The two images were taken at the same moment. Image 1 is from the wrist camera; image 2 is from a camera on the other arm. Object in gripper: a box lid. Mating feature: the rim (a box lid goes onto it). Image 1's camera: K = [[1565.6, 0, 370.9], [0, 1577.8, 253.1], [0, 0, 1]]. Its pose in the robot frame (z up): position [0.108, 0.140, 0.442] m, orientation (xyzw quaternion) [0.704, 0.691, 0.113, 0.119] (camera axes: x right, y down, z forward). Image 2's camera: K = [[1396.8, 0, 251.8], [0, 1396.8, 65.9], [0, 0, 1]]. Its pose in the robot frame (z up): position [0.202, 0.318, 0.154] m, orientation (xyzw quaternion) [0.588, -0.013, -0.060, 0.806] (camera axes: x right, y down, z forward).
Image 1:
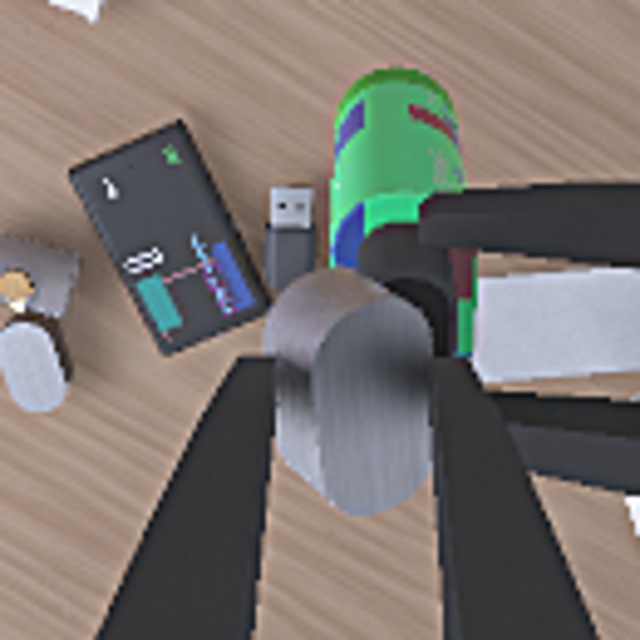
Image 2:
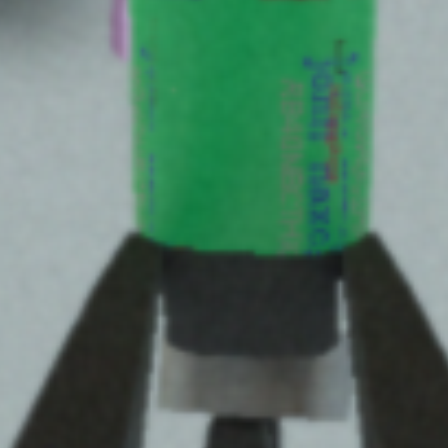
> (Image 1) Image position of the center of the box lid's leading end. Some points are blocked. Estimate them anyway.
(326, 371)
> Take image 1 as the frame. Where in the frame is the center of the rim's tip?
(405, 355)
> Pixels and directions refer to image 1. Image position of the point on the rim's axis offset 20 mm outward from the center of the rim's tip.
(409, 428)
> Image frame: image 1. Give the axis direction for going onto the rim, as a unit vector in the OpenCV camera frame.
[0.00, -0.37, 0.93]
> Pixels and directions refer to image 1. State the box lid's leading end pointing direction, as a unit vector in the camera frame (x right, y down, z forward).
[-0.51, -0.31, 0.80]
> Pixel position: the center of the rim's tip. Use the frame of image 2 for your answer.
(251, 333)
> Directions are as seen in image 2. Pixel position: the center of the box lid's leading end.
(258, 328)
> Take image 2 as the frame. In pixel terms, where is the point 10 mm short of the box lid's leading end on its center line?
(254, 397)
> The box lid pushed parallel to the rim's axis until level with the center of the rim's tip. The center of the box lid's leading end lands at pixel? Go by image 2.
(258, 300)
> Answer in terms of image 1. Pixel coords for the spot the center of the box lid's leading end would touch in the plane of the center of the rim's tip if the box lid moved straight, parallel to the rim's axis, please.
(327, 355)
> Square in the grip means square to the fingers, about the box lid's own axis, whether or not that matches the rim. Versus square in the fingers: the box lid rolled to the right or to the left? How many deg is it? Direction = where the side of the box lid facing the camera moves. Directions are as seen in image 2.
6.7° left
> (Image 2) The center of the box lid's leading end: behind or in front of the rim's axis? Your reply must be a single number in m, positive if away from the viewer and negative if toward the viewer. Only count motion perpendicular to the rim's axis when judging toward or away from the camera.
+0.0103
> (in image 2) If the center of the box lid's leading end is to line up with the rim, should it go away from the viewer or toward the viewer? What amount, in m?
0.0103 m toward
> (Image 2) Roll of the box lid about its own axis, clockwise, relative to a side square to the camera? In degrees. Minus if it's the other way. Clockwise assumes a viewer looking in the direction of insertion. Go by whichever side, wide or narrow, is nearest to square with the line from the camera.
-9.4
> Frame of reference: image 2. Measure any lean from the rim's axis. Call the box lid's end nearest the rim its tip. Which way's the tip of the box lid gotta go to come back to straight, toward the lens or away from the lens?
Toward
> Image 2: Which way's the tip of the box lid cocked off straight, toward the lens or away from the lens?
Away
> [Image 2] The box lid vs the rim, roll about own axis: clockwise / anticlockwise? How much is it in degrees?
6.3° anticlockwise
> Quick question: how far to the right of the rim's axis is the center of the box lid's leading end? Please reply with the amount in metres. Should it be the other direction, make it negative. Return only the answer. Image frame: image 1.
-0.0103
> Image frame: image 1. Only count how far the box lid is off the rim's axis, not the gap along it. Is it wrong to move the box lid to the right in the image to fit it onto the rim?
No
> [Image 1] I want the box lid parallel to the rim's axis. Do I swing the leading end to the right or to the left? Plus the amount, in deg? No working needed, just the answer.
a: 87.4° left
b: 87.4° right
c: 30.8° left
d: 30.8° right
d
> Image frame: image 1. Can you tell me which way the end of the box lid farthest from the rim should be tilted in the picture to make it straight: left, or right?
Left
